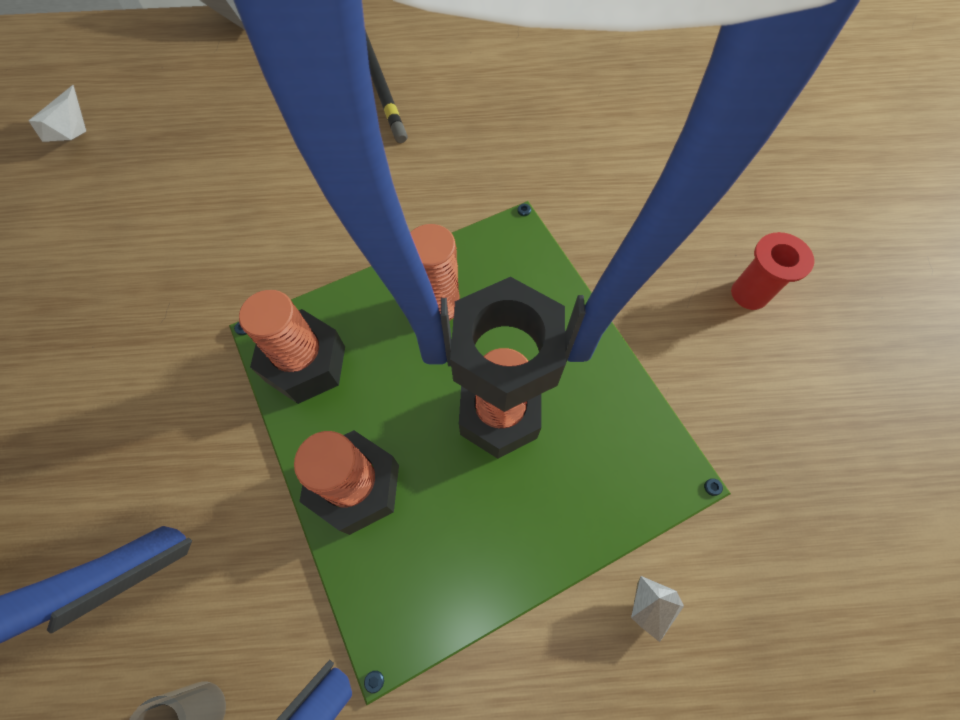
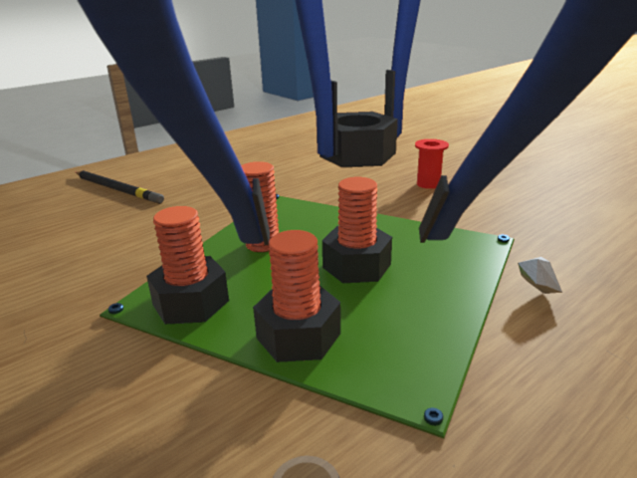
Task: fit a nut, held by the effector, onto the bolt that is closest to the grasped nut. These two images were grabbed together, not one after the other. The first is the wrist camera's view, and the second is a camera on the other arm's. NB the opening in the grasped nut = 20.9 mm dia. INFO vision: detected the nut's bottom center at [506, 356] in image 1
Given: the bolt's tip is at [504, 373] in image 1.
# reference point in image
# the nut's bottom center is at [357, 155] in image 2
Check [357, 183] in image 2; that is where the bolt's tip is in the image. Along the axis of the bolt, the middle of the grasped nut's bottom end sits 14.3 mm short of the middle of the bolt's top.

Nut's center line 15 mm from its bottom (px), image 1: [508, 335]
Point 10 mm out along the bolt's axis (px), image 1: [505, 361]
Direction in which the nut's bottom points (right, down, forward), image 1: [0.00, 0.40, 0.92]
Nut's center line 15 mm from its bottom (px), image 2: [358, 124]
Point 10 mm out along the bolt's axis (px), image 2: [357, 164]
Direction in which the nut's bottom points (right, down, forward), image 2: [0.03, 0.88, 0.47]
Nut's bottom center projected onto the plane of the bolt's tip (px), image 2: [357, 183]
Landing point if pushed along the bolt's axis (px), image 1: [504, 373]
